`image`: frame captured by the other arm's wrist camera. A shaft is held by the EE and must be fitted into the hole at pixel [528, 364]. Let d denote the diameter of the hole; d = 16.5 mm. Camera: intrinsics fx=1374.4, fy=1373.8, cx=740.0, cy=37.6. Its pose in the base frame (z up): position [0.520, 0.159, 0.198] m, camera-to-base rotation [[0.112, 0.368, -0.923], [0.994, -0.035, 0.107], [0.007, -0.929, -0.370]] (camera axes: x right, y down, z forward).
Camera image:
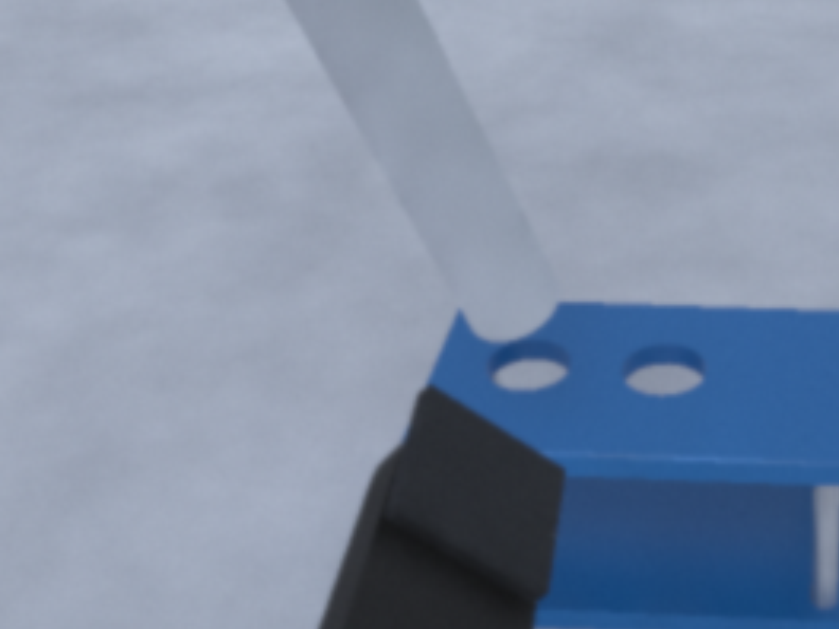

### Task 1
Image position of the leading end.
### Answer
x=518, y=311
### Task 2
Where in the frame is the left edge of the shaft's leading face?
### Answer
x=484, y=321
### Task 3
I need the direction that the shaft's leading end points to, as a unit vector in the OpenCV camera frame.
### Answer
[0.25, 0.77, 0.59]
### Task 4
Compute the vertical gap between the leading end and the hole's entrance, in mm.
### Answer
28 mm
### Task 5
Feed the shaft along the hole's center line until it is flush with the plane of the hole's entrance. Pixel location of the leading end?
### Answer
x=527, y=446
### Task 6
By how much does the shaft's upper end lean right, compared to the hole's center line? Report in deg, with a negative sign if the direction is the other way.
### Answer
-17.5
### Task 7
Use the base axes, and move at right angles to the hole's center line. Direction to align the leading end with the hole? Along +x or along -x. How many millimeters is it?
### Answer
-x, 25 mm
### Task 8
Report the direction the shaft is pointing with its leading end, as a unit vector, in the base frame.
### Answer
[-0.24, 0.28, -0.93]
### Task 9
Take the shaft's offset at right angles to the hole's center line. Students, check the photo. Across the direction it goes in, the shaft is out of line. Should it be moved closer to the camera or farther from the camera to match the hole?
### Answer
Farther
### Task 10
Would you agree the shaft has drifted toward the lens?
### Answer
Yes
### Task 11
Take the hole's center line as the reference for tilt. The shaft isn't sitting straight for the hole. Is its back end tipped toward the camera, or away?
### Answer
Toward
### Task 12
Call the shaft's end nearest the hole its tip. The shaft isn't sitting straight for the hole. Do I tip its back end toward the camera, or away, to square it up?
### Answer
Away
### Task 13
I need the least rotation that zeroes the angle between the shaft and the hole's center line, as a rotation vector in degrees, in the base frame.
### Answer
[-17, -14, 0]
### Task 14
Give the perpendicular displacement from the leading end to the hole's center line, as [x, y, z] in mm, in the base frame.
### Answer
[-24.9, -0.5, 0.0]
